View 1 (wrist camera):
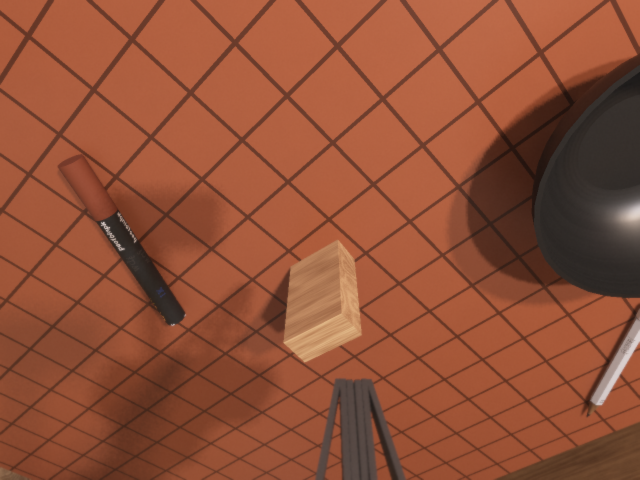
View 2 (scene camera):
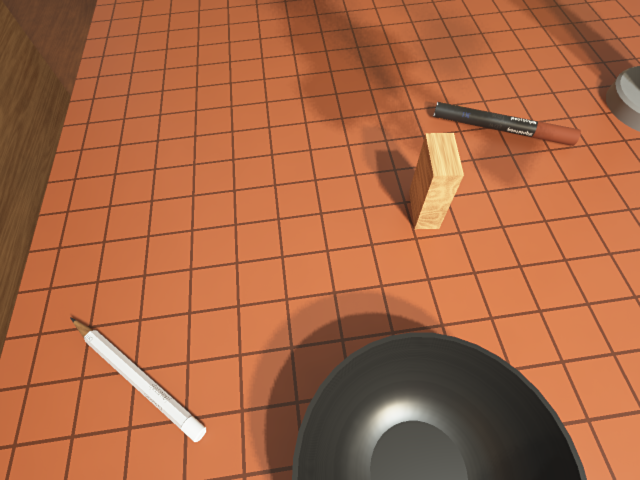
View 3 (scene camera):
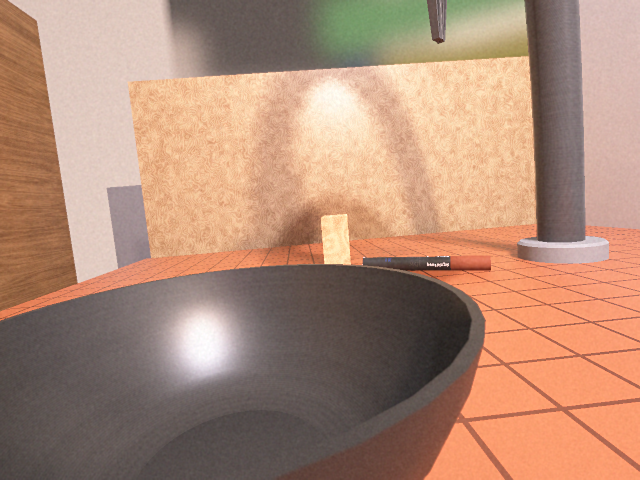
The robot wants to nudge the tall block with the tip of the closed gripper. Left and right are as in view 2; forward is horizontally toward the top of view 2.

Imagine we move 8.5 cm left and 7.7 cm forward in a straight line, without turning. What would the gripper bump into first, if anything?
Nothing
